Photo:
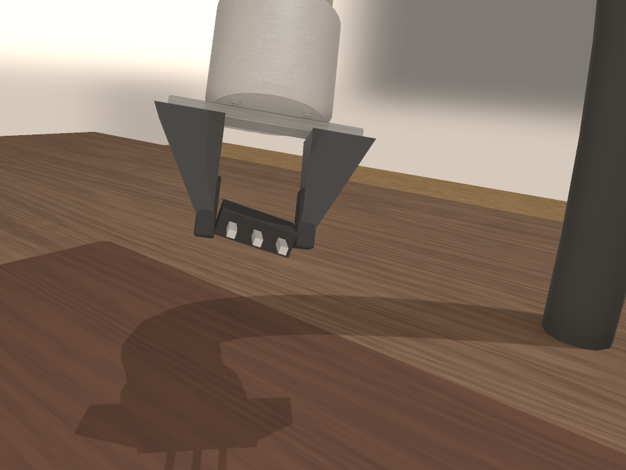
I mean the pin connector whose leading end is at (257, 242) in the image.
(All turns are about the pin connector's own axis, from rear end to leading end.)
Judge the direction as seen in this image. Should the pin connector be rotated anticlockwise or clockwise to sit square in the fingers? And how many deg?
12° anticlockwise
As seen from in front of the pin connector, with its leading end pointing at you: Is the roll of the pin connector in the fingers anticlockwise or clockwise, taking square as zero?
Clockwise
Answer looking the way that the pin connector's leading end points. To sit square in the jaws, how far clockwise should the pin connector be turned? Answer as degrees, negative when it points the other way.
12
